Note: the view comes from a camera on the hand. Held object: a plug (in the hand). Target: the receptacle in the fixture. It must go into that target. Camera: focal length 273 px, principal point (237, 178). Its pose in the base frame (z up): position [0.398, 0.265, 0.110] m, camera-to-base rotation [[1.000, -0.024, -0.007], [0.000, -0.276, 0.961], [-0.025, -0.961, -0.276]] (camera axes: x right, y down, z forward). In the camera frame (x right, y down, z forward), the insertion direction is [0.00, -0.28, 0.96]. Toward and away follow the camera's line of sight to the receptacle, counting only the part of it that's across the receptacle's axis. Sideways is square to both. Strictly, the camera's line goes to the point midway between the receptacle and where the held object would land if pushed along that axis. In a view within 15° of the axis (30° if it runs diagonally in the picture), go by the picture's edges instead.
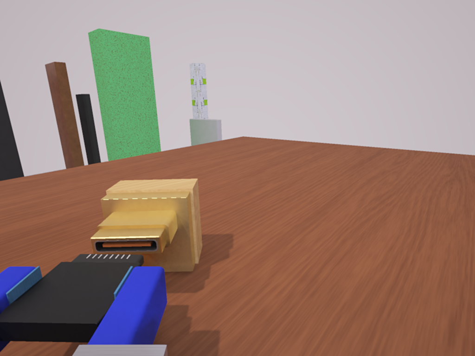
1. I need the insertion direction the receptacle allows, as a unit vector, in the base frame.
[0.00, 1.00, 0.00]
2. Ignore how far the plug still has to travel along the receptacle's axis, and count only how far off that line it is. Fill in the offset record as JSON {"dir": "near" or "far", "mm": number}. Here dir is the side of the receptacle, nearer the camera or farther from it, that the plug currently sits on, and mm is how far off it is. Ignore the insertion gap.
{"dir": "far", "mm": 1.7}
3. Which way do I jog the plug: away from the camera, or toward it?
toward
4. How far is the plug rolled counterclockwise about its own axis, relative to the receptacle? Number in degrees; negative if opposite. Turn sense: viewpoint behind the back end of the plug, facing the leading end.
-1
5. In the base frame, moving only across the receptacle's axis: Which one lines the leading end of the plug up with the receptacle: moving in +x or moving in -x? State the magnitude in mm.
+x, 2.5 mm
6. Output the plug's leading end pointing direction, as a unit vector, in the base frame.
[0.02, 1.00, -0.04]
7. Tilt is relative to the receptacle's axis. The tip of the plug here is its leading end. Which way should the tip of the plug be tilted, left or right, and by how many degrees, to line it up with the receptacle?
Left, 2 degrees
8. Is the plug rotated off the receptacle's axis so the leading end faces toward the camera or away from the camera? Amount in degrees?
away, 1°
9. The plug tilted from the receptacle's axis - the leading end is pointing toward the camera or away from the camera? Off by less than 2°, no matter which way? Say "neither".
neither
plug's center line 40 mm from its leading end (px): (55, 321)
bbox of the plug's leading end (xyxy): [78, 253, 144, 264]
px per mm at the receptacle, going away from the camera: 1.7
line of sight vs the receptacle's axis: 36°
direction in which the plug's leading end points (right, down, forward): [0.02, -0.24, 0.97]
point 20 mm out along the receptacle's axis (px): (108, 269)
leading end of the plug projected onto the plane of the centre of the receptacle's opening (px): (121, 246)
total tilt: 3°
